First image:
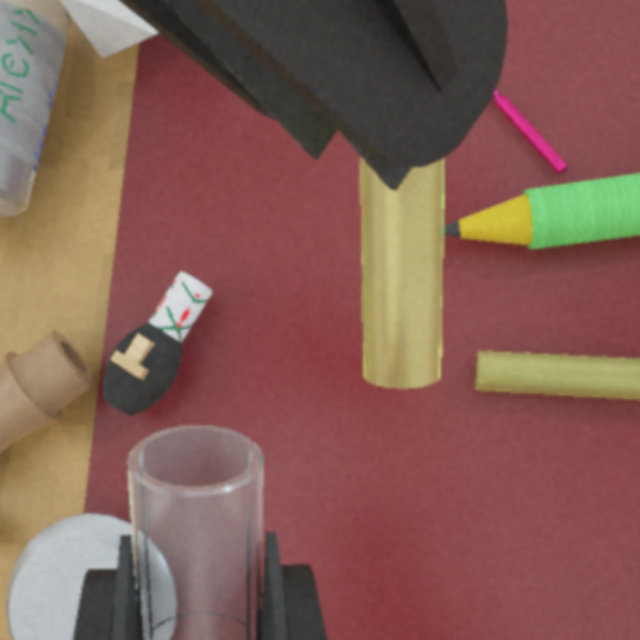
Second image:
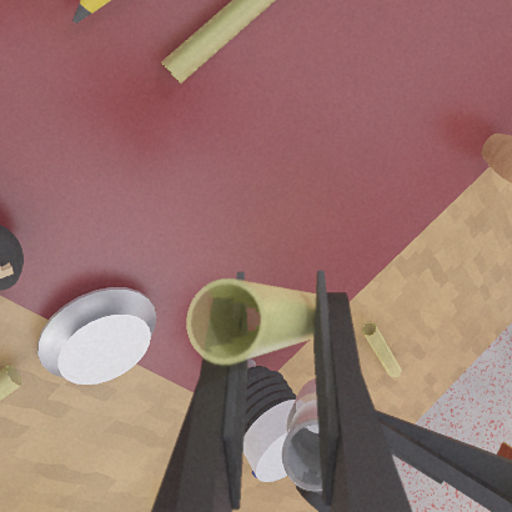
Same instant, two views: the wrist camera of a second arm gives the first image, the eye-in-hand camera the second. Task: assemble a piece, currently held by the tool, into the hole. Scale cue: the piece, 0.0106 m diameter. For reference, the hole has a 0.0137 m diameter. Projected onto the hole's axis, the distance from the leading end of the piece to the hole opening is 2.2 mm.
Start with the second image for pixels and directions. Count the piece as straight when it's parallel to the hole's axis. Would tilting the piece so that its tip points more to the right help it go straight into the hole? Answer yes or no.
no

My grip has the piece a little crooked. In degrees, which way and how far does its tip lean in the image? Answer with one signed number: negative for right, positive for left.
-7°

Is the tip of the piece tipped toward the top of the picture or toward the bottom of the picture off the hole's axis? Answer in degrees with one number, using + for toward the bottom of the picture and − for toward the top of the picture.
0

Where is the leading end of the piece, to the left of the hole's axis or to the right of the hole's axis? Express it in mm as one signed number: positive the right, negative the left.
0.6

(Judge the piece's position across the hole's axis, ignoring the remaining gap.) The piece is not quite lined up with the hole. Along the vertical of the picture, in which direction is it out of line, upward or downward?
Upward

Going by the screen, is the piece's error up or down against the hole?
The error is up on the screen.
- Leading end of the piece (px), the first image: [401, 374]
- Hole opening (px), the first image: [195, 455]
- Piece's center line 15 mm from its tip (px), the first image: [401, 269]
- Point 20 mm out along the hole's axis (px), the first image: [191, 300]
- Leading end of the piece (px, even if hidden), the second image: [316, 315]
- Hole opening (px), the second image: [314, 454]
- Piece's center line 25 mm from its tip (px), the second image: [298, 316]
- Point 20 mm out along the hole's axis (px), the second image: [310, 478]
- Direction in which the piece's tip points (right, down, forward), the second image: [0.15, 0.24, 0.96]
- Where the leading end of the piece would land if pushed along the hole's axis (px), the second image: [317, 315]
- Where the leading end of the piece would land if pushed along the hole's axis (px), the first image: [400, 389]
